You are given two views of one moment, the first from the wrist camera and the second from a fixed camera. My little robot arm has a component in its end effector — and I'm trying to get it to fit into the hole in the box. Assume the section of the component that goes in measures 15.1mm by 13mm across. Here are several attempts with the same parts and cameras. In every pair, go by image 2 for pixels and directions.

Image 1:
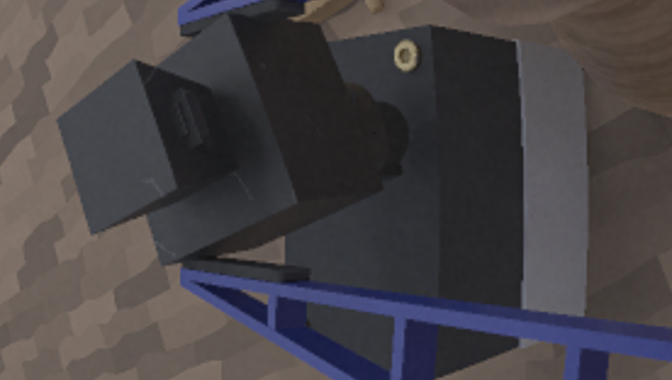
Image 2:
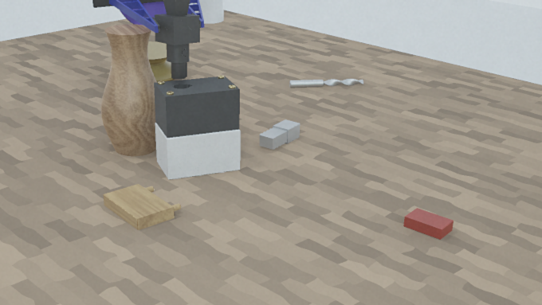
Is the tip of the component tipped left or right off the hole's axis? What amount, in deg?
0°
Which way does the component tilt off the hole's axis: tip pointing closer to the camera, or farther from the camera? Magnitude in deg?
closer, 6°
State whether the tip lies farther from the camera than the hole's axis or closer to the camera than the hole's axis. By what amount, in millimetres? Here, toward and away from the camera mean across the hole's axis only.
farther, 8 mm

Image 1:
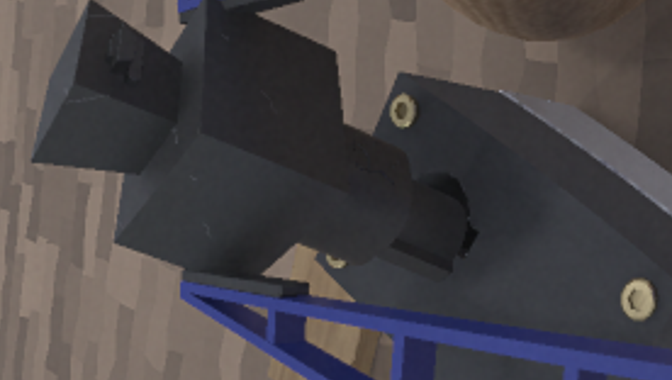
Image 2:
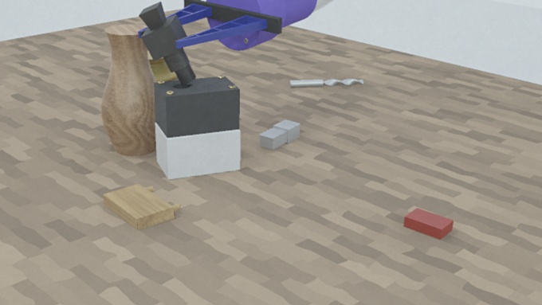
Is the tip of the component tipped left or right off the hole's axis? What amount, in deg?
right, 25°
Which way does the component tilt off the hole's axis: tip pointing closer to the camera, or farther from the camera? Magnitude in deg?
0°
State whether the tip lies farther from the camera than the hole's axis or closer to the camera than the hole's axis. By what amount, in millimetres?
farther, 1 mm

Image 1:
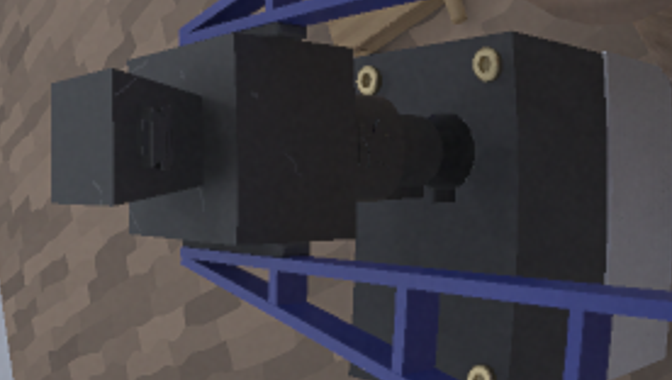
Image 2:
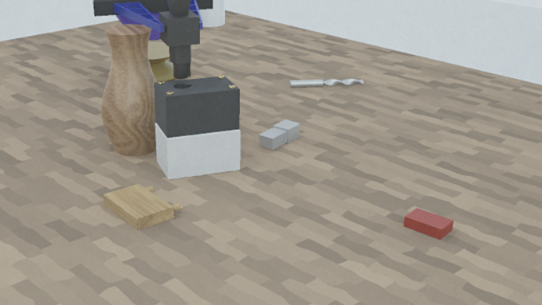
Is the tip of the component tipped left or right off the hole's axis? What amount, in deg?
0°
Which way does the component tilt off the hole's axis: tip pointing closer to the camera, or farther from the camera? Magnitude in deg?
0°
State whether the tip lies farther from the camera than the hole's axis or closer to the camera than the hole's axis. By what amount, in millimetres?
0 mm

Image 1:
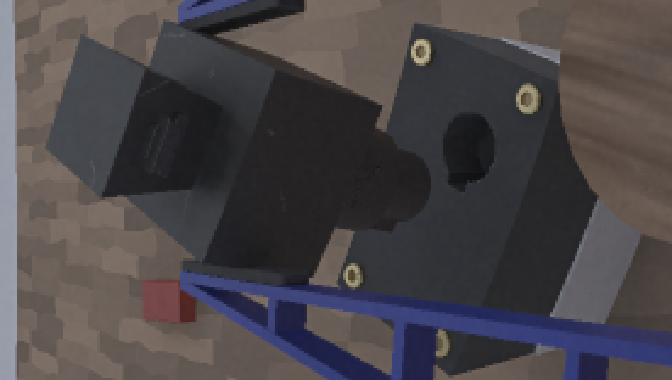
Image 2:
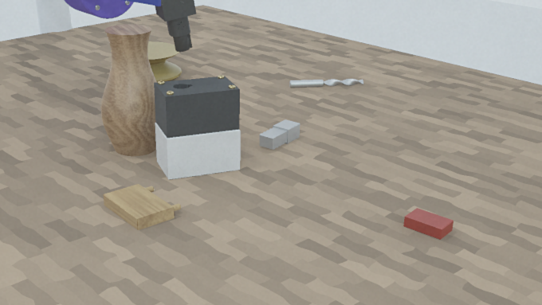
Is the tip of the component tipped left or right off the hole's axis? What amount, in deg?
right, 9°
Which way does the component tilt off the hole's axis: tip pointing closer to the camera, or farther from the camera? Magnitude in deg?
farther, 3°
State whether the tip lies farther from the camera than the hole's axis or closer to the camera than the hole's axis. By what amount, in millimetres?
farther, 10 mm

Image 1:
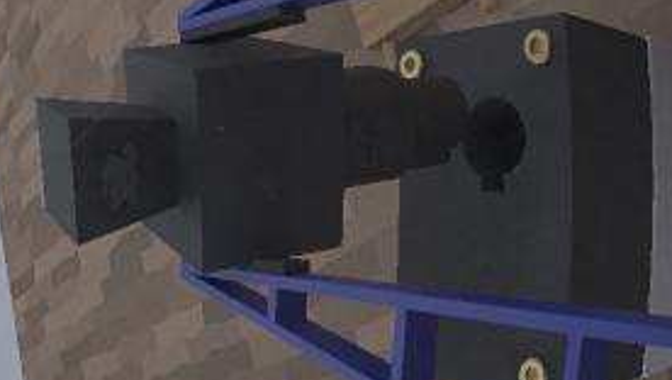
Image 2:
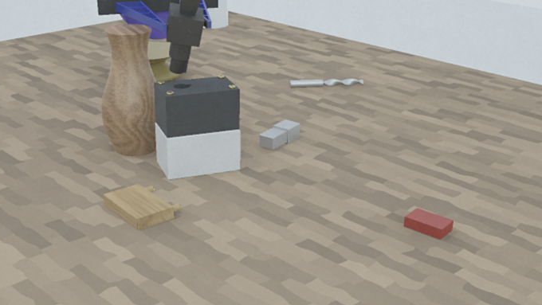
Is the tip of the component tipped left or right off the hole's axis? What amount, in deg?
left, 11°
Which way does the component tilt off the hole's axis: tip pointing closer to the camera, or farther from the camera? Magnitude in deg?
farther, 10°
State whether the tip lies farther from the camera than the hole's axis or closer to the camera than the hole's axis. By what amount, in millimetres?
closer, 1 mm
